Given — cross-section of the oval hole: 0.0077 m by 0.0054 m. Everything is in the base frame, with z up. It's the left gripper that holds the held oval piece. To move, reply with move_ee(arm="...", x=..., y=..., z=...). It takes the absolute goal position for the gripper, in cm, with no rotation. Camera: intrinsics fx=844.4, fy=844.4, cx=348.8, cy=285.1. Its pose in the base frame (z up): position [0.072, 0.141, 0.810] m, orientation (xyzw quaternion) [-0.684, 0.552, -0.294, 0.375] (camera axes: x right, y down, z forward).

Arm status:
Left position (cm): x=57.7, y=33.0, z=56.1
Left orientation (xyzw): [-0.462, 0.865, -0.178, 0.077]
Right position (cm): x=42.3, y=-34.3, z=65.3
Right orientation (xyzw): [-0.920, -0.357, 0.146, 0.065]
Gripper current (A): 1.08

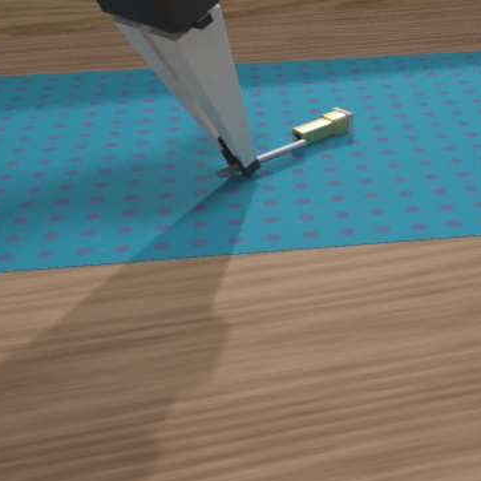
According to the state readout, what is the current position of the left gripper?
x=57.7, y=33.0, z=56.1
